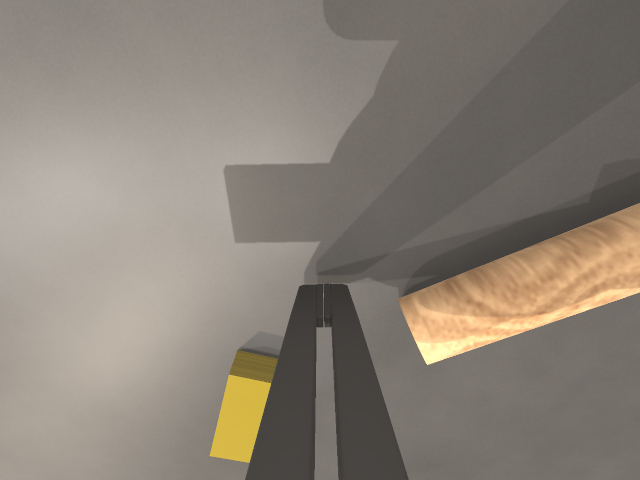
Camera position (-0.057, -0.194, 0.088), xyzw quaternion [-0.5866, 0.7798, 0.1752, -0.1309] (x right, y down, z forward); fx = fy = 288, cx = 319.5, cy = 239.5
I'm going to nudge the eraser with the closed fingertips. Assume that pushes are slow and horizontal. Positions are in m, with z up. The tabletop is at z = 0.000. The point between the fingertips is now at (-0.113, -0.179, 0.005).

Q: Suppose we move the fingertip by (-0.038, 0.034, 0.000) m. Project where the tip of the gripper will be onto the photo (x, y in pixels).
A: (269, 379)

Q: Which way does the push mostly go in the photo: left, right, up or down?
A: down

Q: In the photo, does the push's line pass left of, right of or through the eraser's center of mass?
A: Through it

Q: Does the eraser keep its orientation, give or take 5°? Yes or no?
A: Yes
